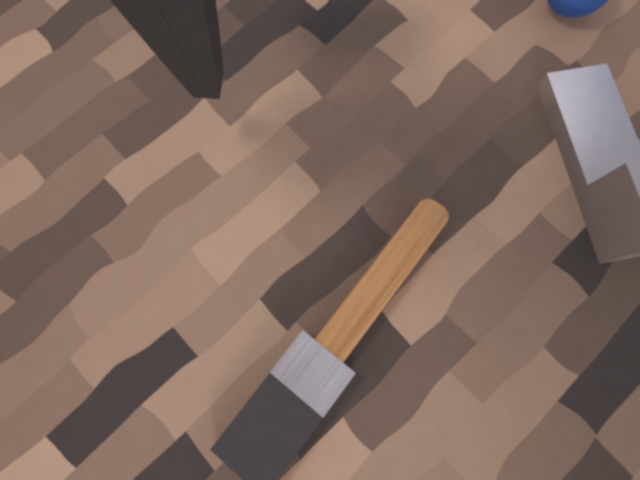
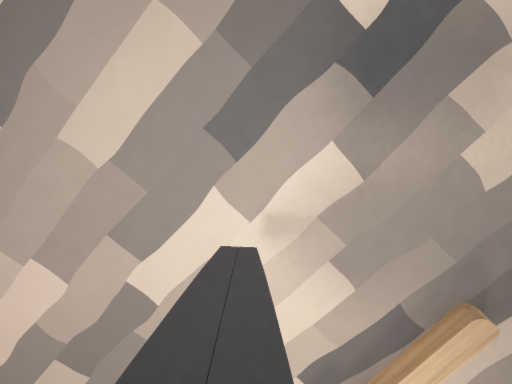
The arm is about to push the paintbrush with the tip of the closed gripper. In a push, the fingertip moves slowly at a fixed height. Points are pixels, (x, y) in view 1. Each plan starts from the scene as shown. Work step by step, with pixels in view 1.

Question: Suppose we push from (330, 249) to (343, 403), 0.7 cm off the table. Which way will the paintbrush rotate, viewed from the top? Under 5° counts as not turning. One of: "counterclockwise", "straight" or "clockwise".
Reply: Center of mass: (331, 346)
Looking along the push, its line passes 0.4 cm left of the center of mass.
The fingertip meets that side 47° from head-on, so it slides along it, and the force ends up left of the center of mass.
That turns it clockwise.
Answer: clockwise

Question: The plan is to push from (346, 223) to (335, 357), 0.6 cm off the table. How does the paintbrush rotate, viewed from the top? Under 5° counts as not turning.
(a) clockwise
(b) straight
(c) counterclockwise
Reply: Center of mass: (331, 346)
Looking along the push, its line passes 0.2 cm left of the center of mass.
The fingertip meets that side 58° from head-on, so it slides along it, and the force ends up left of the center of mass.
That turns it clockwise.
Answer: a

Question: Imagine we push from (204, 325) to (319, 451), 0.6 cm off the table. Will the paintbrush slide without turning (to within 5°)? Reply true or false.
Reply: Center of mass: (331, 346)
Looking along the push, its line passes 4.0 cm right of the center of mass.
Pushing on the right turns it counterclockwise.
Answer: false
